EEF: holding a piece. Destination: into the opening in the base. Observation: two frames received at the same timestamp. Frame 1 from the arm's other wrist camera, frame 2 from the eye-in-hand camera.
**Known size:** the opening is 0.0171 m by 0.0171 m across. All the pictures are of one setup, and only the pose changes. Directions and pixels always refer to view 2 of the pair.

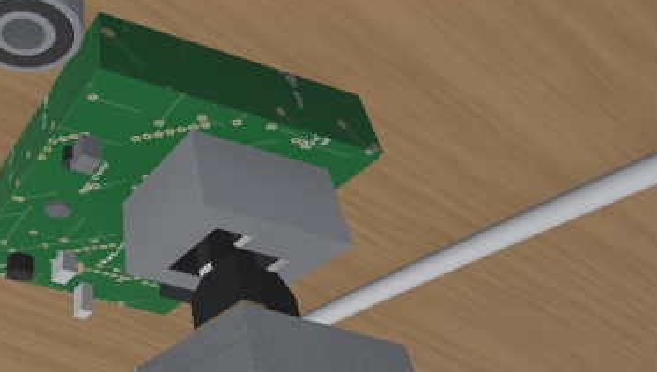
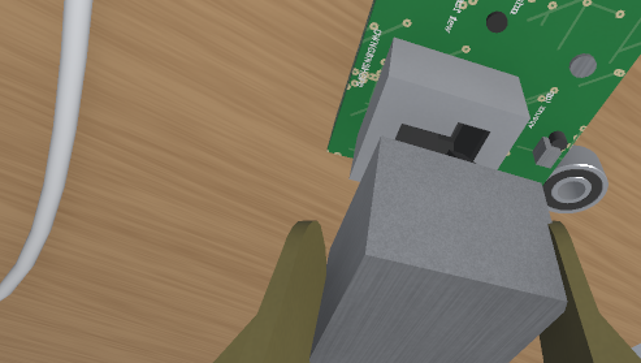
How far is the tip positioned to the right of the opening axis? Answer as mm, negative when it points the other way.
-1.3
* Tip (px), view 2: [428, 164]
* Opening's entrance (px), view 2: [434, 150]

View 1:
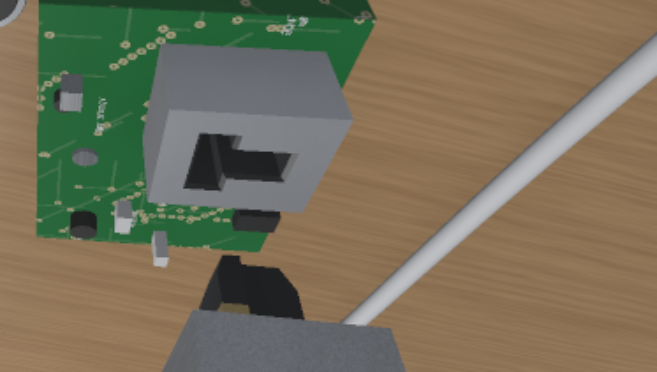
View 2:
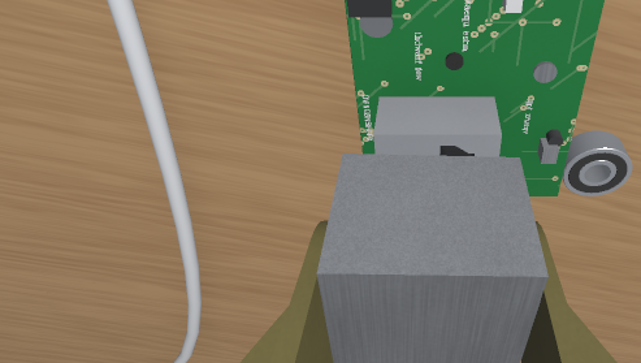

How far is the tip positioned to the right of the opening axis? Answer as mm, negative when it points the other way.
-2.1
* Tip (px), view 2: [428, 164]
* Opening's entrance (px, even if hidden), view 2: [437, 179]

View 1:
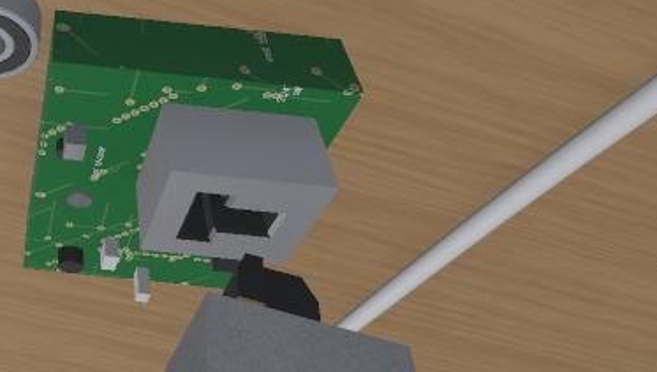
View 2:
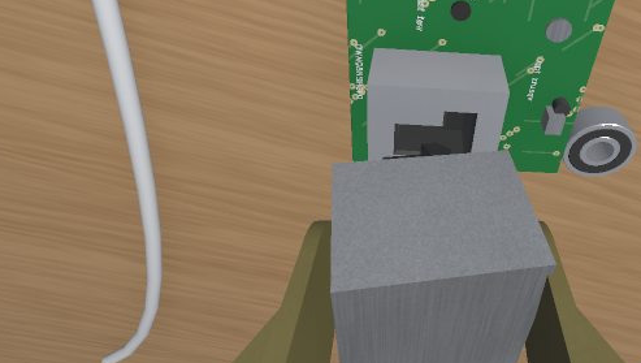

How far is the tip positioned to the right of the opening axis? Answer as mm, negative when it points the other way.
-5.4
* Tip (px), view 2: [408, 162]
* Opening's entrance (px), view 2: [433, 141]

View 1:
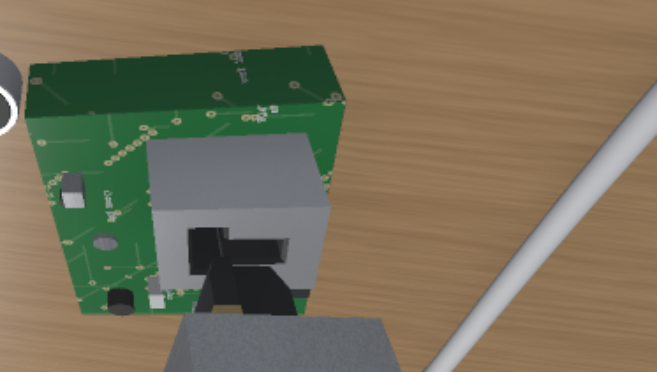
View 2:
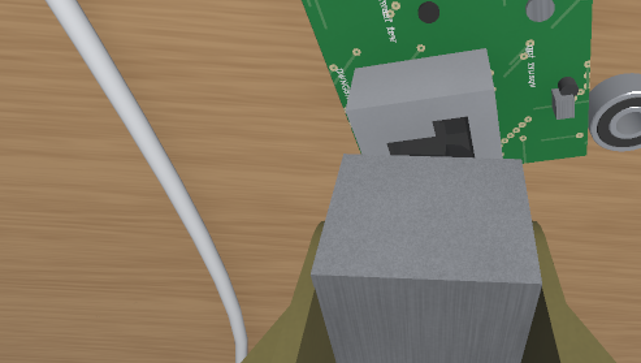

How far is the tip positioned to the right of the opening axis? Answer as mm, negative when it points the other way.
0.5
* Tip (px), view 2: [434, 162]
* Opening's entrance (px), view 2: [432, 153]
